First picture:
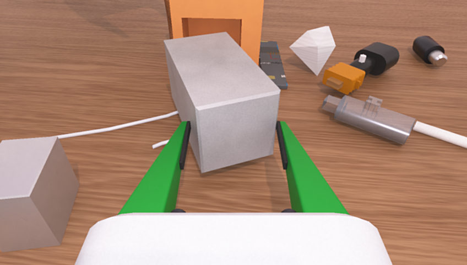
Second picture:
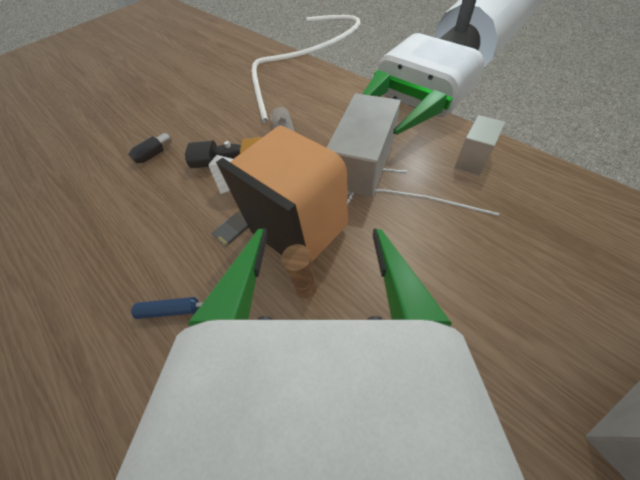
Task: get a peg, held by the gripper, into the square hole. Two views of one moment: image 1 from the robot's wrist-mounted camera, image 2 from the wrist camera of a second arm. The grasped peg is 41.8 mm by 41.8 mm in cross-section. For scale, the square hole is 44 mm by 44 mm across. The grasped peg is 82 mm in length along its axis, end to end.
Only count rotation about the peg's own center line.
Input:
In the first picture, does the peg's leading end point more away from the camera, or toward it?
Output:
away
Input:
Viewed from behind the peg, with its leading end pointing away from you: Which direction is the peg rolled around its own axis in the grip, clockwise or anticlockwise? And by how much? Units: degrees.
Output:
0°
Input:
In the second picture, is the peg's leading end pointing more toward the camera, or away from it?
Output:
toward
